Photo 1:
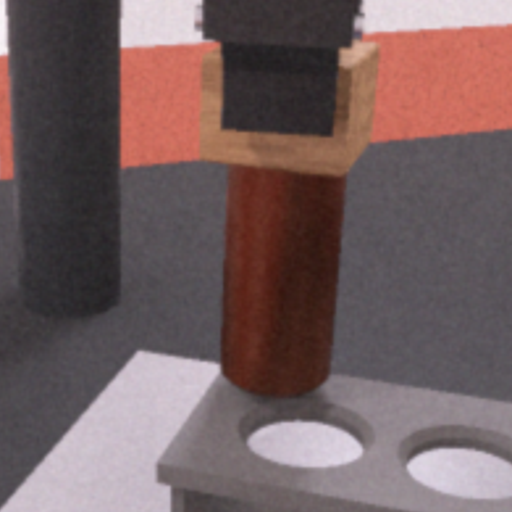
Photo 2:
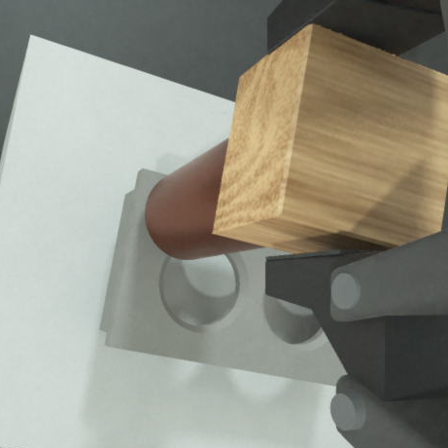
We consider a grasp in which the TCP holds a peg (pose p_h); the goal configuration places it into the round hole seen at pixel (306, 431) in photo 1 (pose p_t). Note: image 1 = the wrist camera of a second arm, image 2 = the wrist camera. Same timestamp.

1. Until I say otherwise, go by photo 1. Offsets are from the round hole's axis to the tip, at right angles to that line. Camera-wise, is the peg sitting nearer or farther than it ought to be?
farther
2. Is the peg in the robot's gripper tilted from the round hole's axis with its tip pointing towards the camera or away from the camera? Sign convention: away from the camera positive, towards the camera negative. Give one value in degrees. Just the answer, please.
-1
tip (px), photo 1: (274, 377)
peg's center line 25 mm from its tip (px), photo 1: (280, 274)
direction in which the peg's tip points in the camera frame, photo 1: [-0.03, 0.90, 0.44]
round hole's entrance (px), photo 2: (205, 283)
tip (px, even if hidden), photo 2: (183, 217)
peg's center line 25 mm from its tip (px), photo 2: (224, 201)
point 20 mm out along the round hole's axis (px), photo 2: (238, 283)
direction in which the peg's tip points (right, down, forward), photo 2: [-0.27, 0.01, 0.96]
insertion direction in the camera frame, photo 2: [-0.27, -0.01, 0.96]
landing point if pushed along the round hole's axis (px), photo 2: (180, 218)
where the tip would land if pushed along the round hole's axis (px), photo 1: (273, 387)
